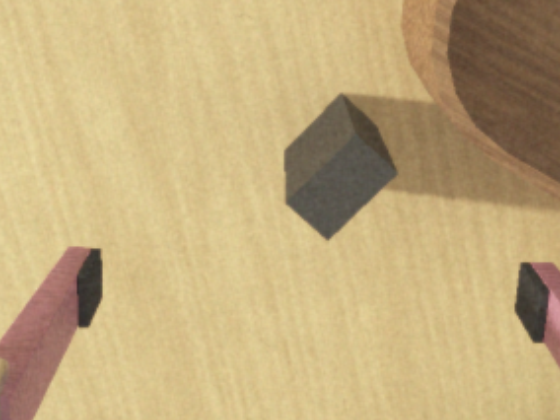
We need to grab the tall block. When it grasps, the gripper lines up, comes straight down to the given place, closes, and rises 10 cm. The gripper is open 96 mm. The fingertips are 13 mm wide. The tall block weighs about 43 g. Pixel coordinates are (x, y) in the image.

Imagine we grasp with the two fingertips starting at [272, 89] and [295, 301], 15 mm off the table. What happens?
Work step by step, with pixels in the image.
Way in: clear.
The fingers overlap it by 49 mm from their tips.
They only catch its edge, so the first finger pushes it aside.
Answer: A finger catches its edge, and pushes it aside.
